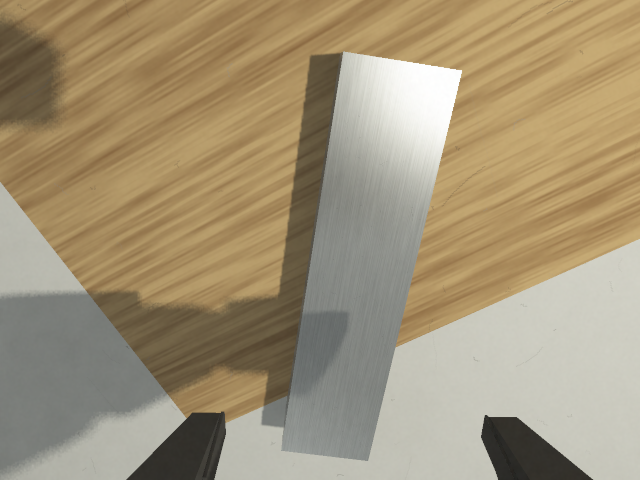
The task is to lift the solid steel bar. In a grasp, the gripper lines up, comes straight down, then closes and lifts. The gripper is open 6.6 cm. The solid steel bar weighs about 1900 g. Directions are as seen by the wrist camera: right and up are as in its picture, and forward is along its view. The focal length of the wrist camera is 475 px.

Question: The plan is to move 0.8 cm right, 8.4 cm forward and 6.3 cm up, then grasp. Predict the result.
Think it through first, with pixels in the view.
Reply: Open fingertips: (283, 201) and (435, 203)
Their height above the table: 1.6 cm
Way in: clear.
The fingers overlap it by 1.3 cm from their tips.
Width at the pads: 4.4 cm
Once gripped, the pads press on it about 5° from head-on.
Weight: about 1900 g
Center of mass: (355, 275), 3.6 cm horizontally from the middle of where it's gripped
That's more twist than the pads can resist.
Answer: It swings in the fingers, since they grip too far from its center of mass.
